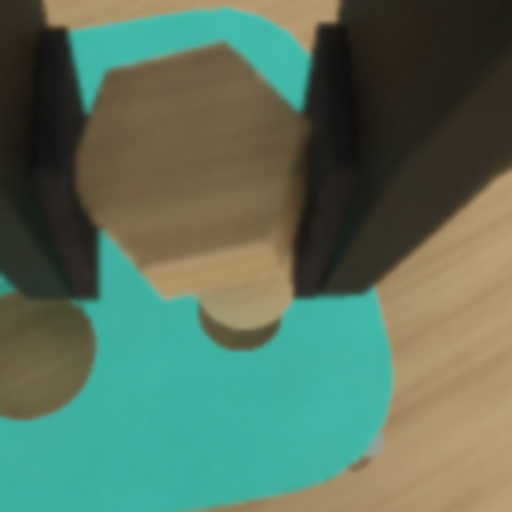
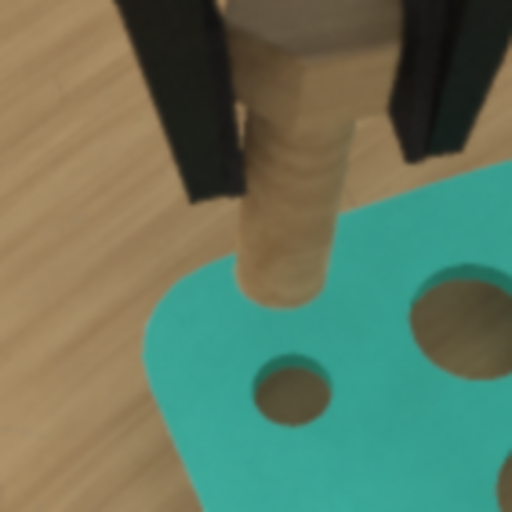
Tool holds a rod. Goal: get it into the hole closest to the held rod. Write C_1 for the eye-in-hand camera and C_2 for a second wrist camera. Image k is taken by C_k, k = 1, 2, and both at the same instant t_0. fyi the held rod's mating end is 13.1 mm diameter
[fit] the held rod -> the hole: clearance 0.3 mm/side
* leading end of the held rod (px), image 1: (246, 278)
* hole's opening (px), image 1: (240, 309)
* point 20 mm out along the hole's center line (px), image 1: (245, 268)
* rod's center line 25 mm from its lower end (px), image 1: (222, 229)
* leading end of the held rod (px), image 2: (280, 273)
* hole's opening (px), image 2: (292, 389)
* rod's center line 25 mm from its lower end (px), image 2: (295, 157)
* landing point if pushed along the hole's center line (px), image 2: (288, 361)
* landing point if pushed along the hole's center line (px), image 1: (237, 342)
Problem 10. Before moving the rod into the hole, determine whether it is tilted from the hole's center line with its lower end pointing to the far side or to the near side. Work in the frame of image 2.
near side
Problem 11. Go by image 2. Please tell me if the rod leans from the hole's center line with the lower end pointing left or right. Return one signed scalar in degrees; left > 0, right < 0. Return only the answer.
7
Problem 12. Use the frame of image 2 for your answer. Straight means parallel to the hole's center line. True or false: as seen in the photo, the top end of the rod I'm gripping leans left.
False
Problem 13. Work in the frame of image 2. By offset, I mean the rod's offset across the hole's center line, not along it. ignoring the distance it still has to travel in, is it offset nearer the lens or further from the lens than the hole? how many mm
further from the lens, 5.4 mm
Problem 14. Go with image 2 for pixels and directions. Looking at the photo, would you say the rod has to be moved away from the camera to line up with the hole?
No
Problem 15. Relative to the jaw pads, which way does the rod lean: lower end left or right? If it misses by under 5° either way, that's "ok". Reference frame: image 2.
left
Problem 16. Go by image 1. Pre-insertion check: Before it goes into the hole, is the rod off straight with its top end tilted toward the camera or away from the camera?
Its top end is tilted 8° toward the camera.
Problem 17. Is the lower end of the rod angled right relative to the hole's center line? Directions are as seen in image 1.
yes
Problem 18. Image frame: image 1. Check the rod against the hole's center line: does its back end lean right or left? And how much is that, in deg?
left, 7°
